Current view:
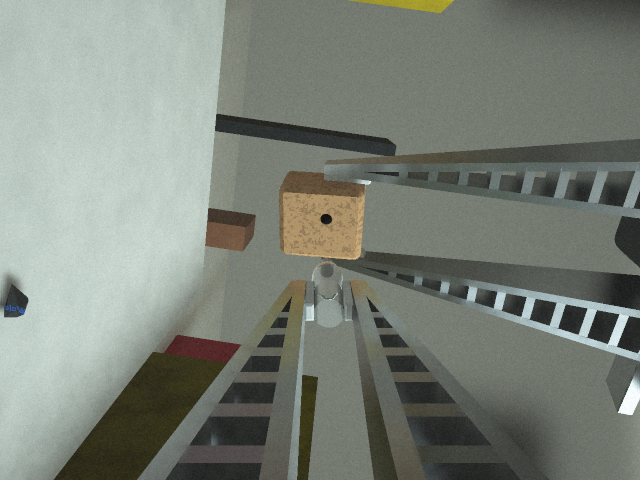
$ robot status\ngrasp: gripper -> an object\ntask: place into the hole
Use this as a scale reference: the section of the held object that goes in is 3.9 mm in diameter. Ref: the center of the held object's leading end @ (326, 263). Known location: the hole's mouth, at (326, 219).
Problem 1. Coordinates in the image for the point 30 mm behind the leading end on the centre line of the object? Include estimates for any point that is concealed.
(328, 299)

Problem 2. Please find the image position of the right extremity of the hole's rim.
(332, 220)

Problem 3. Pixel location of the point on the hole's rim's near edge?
(327, 213)

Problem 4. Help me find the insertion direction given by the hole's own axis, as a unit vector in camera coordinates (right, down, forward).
[0.13, -0.48, 0.87]

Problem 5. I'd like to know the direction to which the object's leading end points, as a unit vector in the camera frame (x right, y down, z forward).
[0.01, -0.26, 0.97]

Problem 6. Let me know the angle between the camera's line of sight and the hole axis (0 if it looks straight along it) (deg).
27°

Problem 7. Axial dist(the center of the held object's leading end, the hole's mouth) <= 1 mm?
No

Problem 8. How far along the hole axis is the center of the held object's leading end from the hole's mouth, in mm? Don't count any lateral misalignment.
29 mm

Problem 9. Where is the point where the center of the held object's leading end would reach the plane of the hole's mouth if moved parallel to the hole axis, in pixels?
(335, 221)

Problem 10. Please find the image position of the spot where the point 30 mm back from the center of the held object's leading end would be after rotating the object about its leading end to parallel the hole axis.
(314, 323)

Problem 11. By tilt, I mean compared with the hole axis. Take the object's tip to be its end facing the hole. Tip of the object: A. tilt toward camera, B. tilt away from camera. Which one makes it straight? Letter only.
A

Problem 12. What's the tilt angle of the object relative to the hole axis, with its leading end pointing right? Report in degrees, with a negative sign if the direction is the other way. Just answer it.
-4

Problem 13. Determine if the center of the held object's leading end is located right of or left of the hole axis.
Right

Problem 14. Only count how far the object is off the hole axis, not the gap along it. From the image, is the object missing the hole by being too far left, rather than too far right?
No
